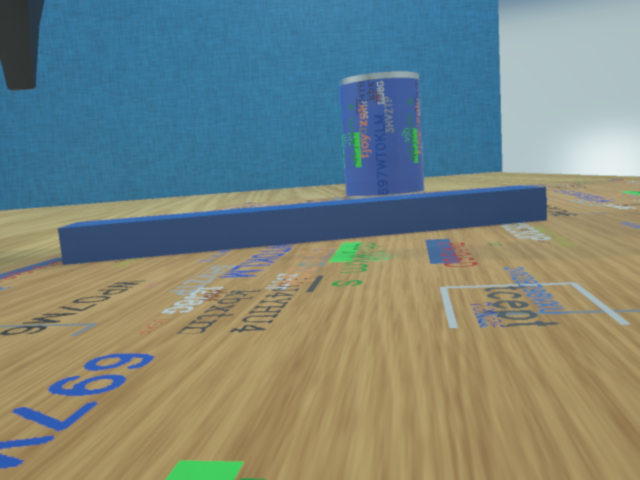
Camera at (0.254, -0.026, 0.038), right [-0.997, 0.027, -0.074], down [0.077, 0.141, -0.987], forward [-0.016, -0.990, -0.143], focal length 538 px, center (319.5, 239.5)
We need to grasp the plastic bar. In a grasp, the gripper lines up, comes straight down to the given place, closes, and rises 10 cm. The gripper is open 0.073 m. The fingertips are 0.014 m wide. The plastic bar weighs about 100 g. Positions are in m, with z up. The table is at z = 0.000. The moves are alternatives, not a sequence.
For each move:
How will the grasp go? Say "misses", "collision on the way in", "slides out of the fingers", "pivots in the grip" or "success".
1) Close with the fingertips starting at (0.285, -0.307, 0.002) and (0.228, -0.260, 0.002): collision on the way in
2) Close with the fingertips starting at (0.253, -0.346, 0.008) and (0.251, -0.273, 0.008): success
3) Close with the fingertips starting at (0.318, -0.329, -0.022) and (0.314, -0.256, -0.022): collision on the way in
